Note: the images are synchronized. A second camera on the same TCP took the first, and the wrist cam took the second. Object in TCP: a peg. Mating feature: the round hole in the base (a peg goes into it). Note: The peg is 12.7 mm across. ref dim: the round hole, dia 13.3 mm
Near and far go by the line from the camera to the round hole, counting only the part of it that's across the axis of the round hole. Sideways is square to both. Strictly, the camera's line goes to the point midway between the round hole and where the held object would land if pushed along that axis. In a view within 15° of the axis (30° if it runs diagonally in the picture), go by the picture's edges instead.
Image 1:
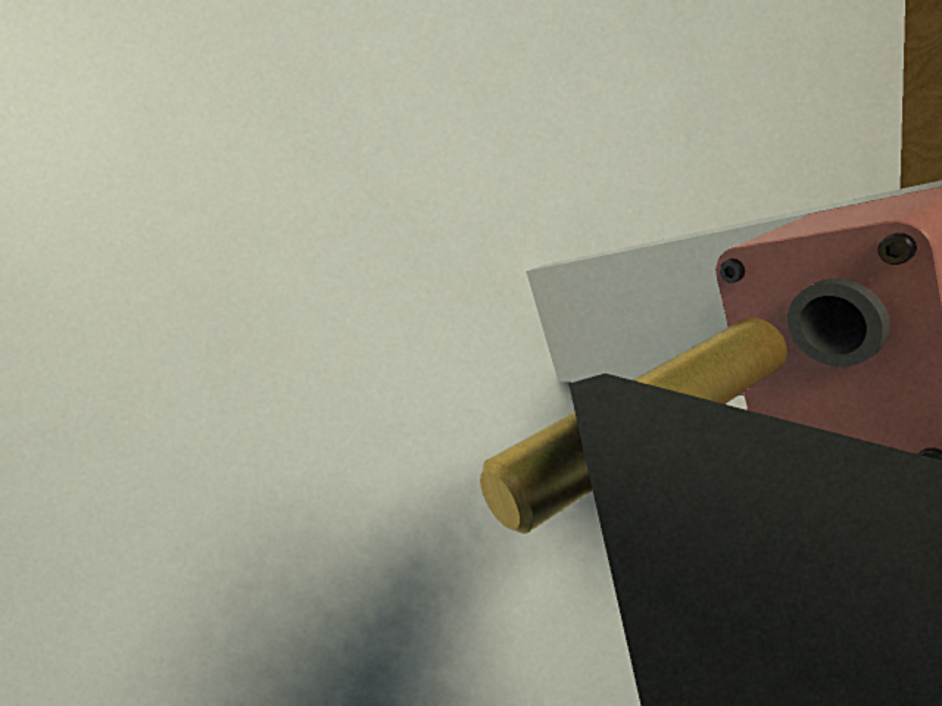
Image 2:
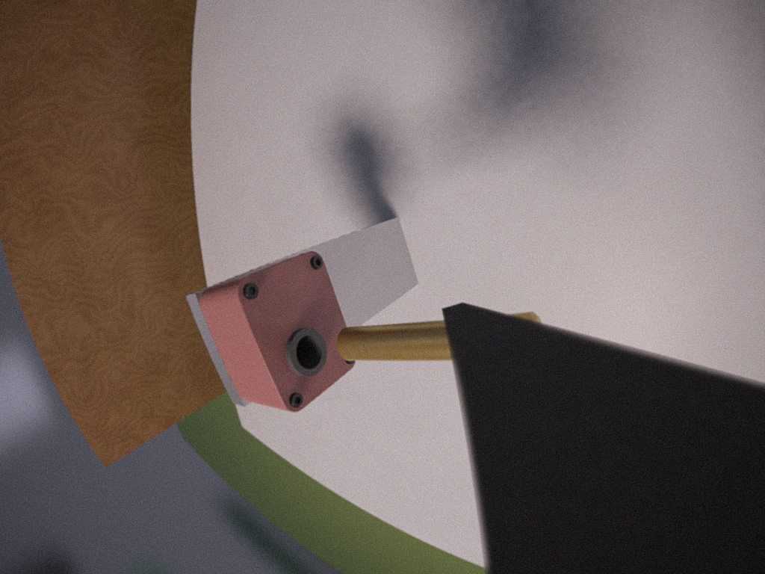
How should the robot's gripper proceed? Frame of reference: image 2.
Move the peg 3.2 mm toward the bottom of the picture and 7.4 mm nearer to the camera. Then push it straight in.
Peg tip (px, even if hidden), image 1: (760, 343)
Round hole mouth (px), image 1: (831, 325)
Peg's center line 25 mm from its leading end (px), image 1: (687, 387)
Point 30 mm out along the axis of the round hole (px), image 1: (748, 377)
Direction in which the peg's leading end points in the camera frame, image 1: [0.81, -0.34, 0.47]
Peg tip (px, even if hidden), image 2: (346, 343)
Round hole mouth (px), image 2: (309, 352)
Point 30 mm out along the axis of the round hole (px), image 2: (368, 352)
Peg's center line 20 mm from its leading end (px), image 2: (387, 342)
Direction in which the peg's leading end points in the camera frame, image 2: [-0.78, 0.12, 0.61]
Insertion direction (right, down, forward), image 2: [-0.79, 0.13, 0.60]
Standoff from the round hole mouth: 12.7 mm
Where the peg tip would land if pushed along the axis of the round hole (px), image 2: (323, 344)
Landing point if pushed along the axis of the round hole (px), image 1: (793, 324)
